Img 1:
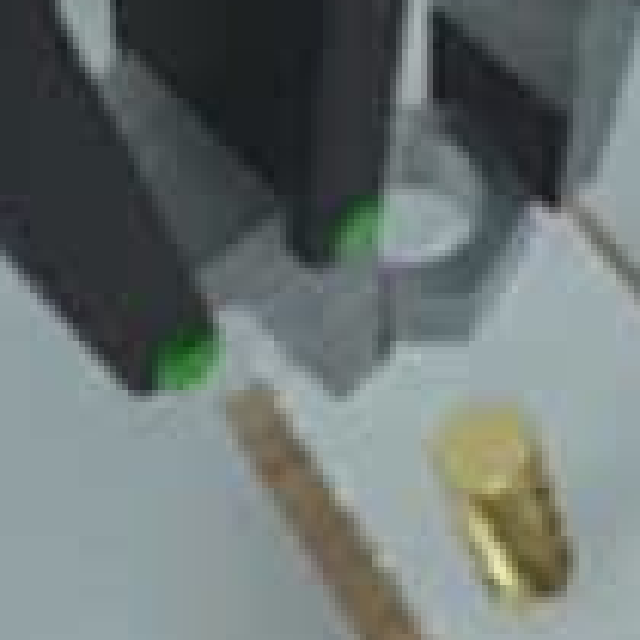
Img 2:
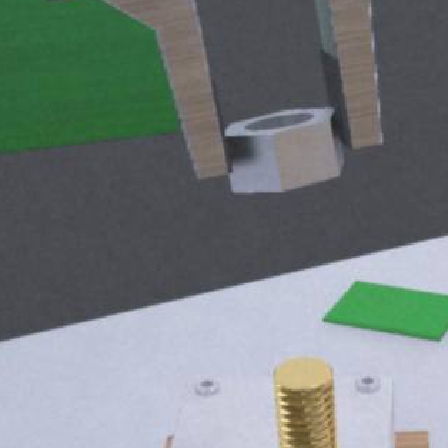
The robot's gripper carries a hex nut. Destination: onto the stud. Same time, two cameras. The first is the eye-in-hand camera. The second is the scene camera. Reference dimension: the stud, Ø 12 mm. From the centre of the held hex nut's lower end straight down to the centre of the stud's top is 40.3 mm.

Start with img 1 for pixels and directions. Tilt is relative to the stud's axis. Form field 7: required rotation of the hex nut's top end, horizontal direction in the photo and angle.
Left, 10°
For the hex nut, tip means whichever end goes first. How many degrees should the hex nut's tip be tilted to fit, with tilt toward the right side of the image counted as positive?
10°
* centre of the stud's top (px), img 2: [303, 371]
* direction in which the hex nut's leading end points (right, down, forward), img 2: [0.16, 0.93, 0.32]
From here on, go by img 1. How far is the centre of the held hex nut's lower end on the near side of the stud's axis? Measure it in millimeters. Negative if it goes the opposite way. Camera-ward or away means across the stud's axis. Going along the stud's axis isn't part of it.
0.3
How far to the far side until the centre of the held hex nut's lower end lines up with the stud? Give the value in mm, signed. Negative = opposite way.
0.3
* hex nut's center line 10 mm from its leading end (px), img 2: [279, 122]
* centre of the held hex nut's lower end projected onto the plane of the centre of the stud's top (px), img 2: [303, 370]
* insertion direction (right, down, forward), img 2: [0.04, 0.86, 0.51]
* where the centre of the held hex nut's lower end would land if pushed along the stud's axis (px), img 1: [482, 446]
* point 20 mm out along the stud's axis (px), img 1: [448, 355]
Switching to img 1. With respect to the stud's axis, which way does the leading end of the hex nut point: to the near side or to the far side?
far side
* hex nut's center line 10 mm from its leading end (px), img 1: [409, 197]
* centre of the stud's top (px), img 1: [482, 444]
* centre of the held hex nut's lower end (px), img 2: [289, 177]
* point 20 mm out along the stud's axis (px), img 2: [296, 279]
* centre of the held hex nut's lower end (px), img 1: [408, 249]
